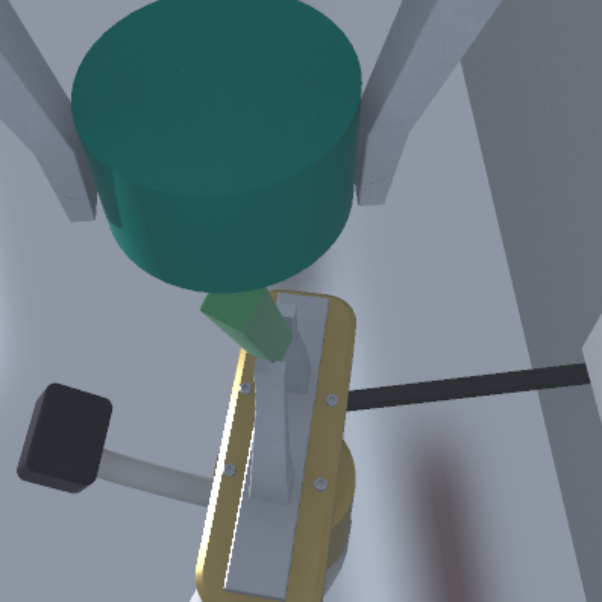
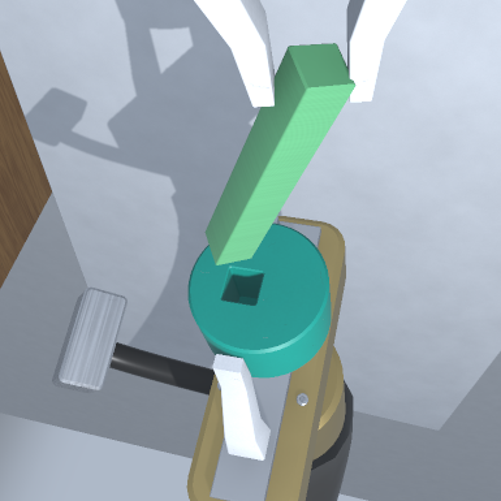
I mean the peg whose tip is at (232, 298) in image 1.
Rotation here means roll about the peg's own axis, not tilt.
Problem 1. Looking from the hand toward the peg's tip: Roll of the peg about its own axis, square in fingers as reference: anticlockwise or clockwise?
Anticlockwise

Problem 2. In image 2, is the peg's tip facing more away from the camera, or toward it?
Away
